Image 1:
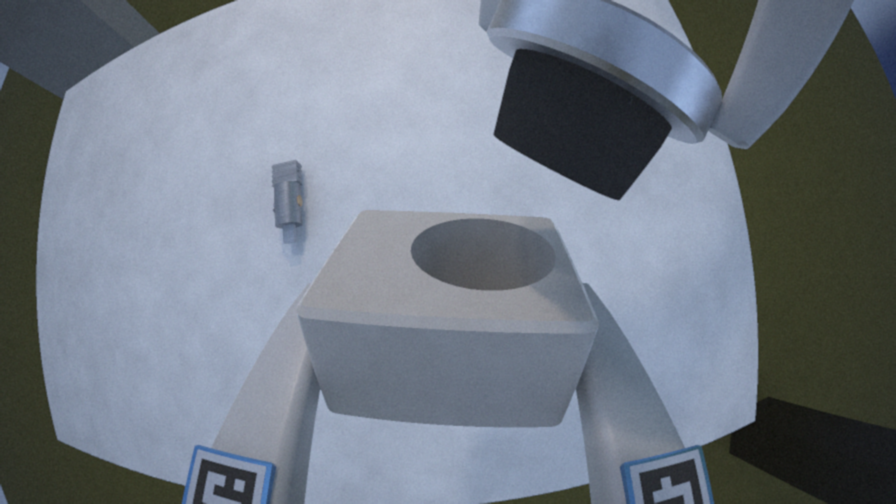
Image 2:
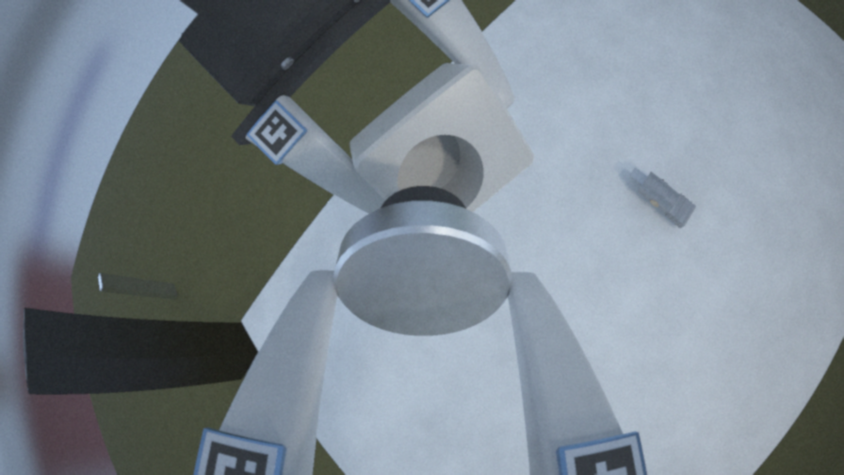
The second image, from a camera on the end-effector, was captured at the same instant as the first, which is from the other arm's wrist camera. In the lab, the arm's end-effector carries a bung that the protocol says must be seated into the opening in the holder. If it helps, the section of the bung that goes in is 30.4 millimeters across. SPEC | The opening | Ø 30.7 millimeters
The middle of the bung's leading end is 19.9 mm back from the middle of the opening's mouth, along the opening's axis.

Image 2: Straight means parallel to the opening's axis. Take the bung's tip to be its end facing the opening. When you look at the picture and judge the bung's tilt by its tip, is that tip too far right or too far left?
The tip is too far right.
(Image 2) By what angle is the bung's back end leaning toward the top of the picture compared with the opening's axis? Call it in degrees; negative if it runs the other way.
-15
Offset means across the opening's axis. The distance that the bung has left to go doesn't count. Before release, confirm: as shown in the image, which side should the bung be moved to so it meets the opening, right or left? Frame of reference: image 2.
Right
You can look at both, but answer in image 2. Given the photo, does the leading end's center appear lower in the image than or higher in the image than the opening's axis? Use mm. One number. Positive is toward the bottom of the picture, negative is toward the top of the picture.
5
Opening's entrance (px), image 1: (483, 248)
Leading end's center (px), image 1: (557, 164)
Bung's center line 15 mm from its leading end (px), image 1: (592, 92)
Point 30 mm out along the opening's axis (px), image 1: (492, 102)
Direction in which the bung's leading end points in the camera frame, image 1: [-0.37, 0.82, 0.43]
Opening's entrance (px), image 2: (442, 178)
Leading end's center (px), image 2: (423, 222)
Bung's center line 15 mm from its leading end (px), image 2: (422, 262)
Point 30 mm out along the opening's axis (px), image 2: (476, 217)
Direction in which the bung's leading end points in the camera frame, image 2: [0.01, -0.70, 0.71]
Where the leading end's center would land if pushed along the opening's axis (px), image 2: (408, 196)
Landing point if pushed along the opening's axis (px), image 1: (544, 258)
